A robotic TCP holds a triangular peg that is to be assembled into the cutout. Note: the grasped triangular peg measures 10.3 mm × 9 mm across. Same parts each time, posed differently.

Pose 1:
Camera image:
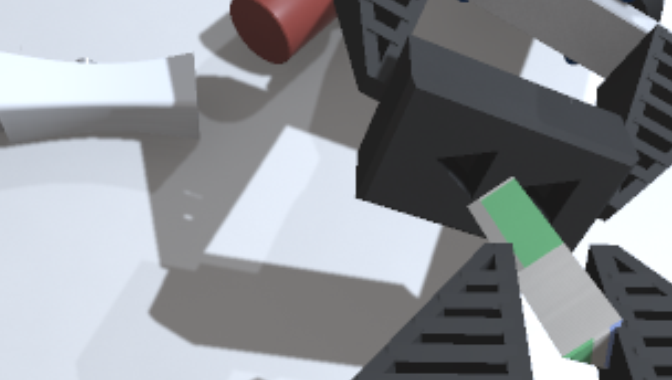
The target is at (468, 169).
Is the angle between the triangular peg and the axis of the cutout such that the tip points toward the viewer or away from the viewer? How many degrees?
Away, 4°
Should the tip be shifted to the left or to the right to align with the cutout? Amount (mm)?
Left, 4.3 mm
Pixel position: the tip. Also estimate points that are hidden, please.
(496, 200)

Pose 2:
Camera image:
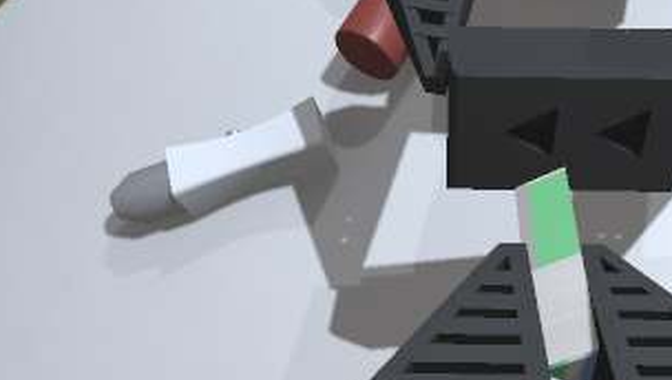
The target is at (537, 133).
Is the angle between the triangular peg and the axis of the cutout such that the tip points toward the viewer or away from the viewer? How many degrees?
0°
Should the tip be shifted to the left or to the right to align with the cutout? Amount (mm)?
0.0 mm
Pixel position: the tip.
(545, 187)

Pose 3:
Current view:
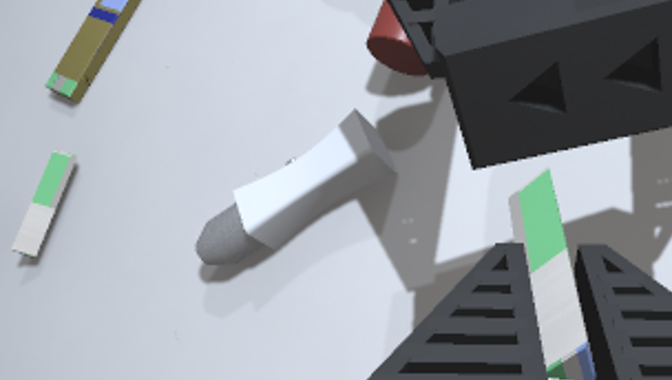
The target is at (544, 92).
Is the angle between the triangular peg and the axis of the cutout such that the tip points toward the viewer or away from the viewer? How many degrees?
Away, 2°
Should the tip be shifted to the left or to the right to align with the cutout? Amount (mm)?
Right, 4.1 mm
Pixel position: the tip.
(538, 189)
